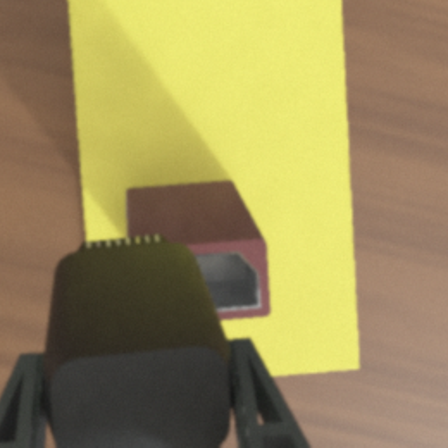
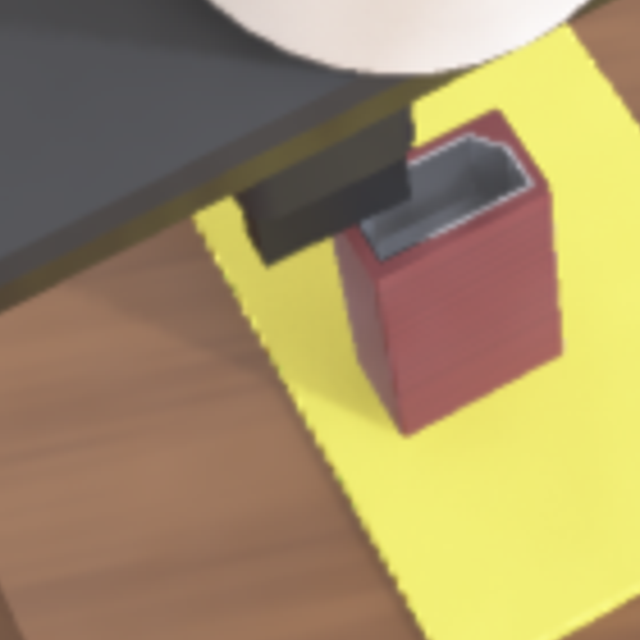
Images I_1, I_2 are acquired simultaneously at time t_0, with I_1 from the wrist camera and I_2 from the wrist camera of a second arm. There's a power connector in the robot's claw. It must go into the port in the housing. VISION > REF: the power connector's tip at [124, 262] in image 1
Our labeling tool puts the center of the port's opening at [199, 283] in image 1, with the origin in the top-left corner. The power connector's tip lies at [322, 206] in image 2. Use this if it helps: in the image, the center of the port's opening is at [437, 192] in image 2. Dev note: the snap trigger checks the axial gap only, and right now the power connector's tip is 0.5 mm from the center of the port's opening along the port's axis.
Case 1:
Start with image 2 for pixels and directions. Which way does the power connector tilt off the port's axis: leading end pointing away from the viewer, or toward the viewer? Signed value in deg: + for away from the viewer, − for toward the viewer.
-1
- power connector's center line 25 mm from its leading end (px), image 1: [131, 318]
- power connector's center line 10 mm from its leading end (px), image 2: [315, 161]
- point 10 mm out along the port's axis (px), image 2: [431, 149]
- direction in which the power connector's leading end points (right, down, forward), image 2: [0.03, 0.65, 0.76]
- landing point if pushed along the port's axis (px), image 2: [323, 208]
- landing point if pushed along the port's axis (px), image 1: [124, 261]
